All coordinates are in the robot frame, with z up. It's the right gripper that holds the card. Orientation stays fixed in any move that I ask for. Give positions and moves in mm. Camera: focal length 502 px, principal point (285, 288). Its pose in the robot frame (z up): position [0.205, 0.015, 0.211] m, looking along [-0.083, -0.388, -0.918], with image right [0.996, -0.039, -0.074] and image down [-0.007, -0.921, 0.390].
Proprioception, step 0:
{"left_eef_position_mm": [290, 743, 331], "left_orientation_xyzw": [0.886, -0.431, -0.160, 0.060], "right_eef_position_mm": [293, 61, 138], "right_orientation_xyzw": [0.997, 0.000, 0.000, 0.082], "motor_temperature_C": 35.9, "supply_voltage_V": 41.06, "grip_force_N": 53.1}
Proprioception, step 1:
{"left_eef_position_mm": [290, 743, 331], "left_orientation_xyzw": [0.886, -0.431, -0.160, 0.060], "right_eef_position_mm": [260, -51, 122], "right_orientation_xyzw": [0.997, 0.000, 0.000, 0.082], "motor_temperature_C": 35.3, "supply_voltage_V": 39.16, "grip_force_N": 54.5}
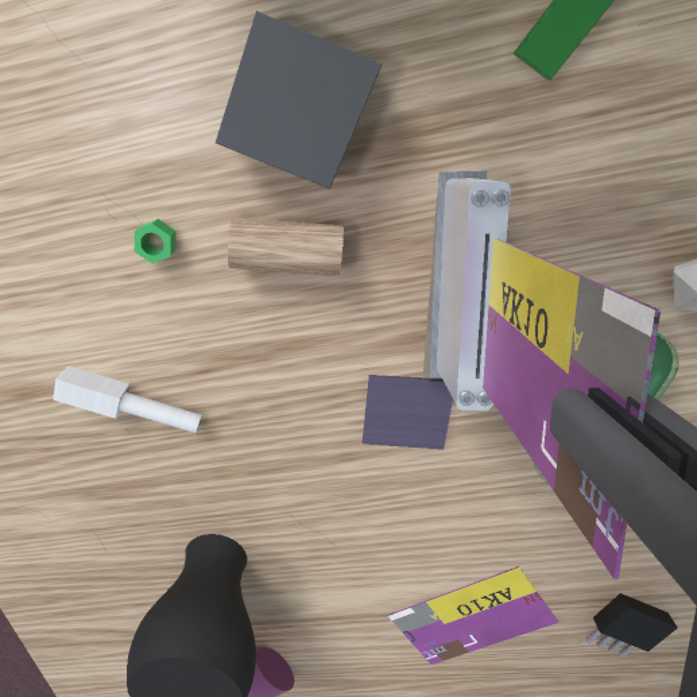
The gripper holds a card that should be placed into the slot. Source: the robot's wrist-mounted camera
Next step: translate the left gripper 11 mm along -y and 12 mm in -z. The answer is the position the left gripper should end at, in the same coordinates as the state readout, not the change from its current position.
[290, 732, 319]

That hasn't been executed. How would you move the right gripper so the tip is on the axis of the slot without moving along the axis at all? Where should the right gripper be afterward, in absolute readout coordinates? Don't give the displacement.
[260, -51, 122]

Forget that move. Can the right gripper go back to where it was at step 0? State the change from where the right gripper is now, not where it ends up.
[33, 112, 16]

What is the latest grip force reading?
54.5 N
